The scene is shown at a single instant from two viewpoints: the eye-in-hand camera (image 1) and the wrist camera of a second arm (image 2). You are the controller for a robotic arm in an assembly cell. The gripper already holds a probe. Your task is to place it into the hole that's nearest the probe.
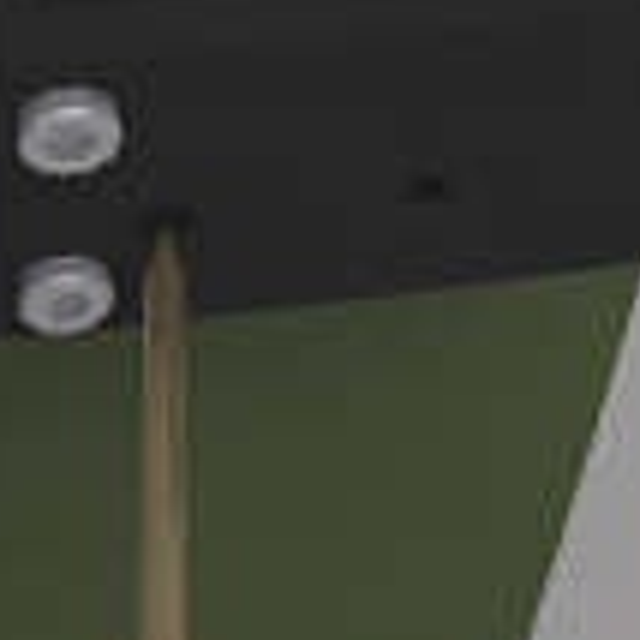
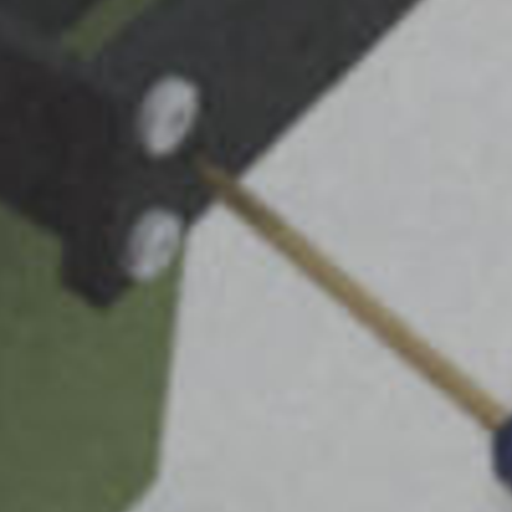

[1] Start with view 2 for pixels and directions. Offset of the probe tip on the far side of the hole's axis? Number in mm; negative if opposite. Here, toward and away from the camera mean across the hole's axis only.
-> 0
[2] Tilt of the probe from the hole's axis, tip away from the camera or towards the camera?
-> away
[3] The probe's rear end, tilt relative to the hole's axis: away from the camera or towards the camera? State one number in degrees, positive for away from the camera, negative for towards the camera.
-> -4
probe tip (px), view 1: [164, 230]
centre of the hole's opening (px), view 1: [165, 224]
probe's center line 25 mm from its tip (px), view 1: [162, 561]
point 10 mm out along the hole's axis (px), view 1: [192, 344]
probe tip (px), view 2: [193, 161]
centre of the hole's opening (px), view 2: [192, 157]
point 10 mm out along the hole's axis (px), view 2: [285, 211]
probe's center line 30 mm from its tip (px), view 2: [446, 378]
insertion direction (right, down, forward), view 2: [-0.75, -0.46, 0.47]
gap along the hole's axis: 0 mm
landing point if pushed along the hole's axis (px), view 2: [191, 160]
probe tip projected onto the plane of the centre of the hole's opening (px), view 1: [164, 228]
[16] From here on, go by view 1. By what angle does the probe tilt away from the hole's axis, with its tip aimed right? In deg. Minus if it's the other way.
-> 10
